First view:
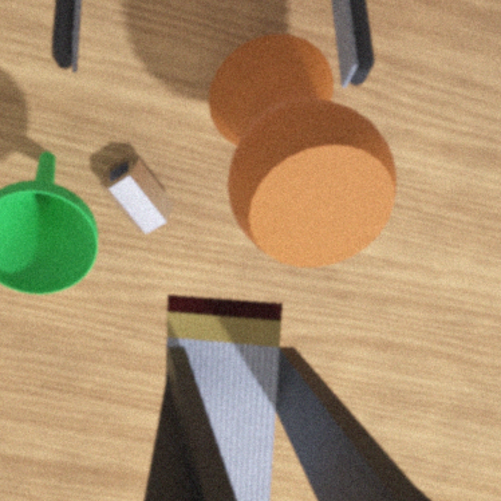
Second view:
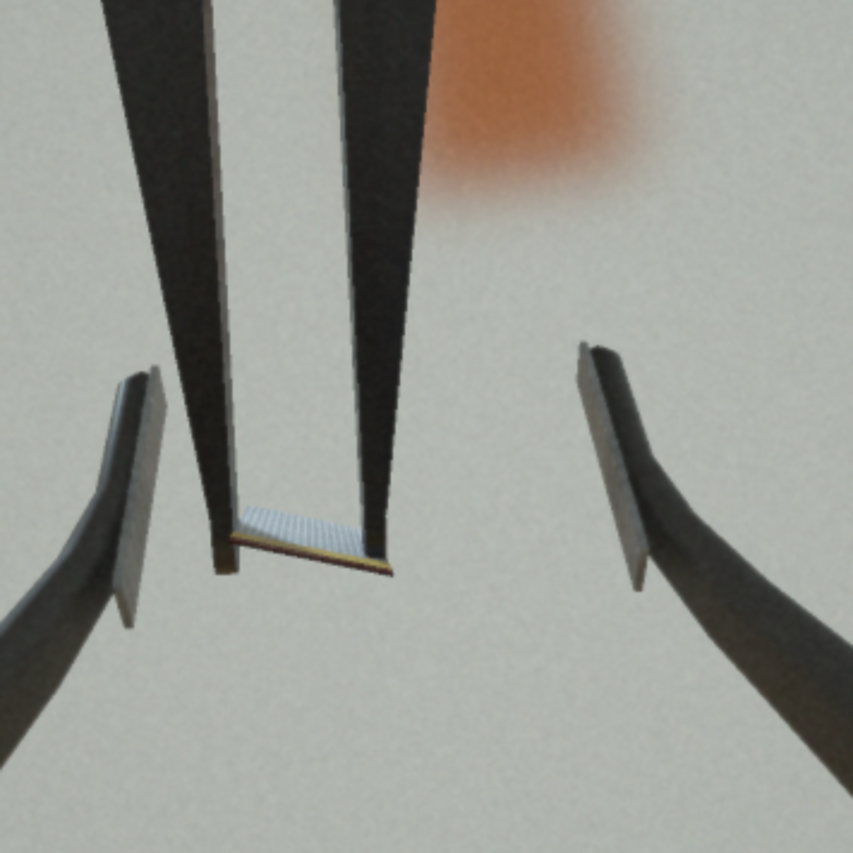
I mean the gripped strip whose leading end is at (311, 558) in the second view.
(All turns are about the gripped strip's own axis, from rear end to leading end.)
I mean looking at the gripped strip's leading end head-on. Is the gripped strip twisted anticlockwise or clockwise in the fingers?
Clockwise

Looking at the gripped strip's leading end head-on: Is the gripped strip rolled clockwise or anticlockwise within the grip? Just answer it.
Clockwise
